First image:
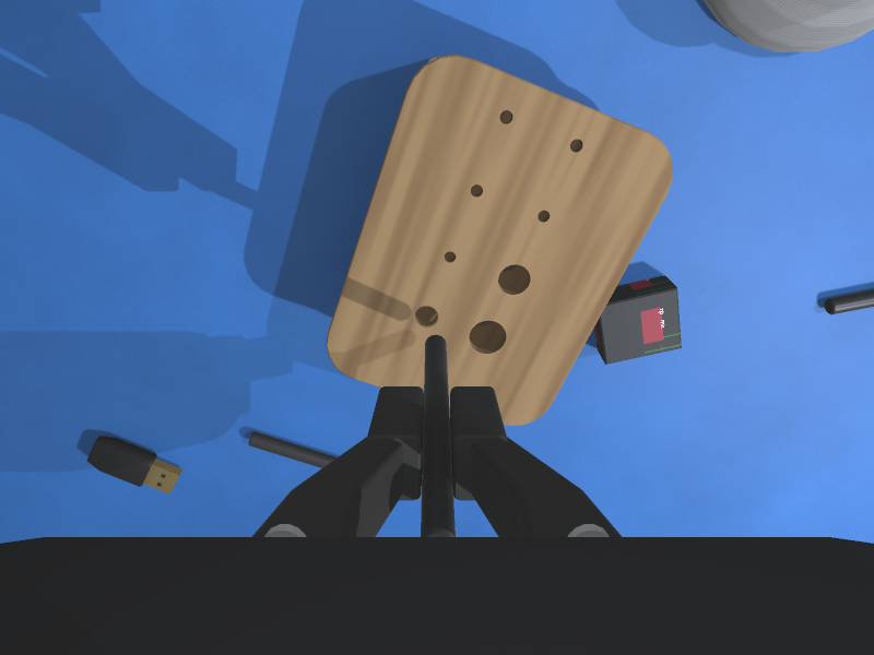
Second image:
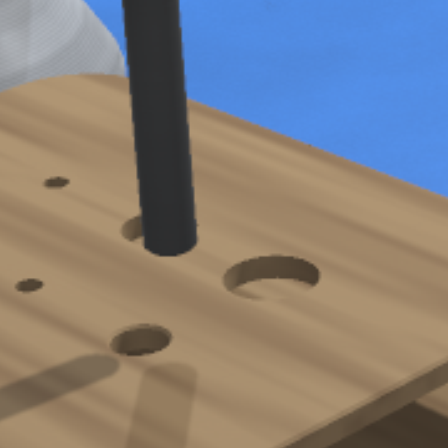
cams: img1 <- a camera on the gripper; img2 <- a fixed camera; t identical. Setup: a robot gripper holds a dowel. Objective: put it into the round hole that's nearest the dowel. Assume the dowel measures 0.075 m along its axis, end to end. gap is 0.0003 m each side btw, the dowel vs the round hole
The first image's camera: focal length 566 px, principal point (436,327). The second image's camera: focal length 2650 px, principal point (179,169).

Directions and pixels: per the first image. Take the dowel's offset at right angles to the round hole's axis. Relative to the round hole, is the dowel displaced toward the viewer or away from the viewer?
Away from the viewer
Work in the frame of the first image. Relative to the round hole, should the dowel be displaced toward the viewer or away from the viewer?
Toward the viewer
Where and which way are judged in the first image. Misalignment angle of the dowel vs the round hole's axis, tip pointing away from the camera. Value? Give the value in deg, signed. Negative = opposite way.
0
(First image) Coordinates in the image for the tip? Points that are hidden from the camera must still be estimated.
(435,343)
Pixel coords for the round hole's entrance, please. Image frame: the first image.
(425,316)
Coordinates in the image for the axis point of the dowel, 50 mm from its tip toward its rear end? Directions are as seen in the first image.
(437,451)
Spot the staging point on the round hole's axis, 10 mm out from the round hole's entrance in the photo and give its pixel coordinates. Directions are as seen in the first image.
(425,331)
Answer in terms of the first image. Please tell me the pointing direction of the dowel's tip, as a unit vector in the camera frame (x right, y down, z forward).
[-0.01, -0.44, 0.90]
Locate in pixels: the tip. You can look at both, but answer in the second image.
(170,246)
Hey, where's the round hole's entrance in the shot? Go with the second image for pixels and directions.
(139,339)
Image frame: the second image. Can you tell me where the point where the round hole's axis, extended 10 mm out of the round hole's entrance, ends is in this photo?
(132,261)
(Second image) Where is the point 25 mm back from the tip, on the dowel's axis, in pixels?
(153,42)
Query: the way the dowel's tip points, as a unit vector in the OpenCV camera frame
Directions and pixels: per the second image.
[0.07, 0.91, 0.41]
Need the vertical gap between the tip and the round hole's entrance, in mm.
11.2 mm
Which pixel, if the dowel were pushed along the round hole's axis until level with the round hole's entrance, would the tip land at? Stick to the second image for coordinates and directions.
(177,333)
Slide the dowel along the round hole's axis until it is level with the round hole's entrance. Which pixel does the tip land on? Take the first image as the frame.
(435,326)
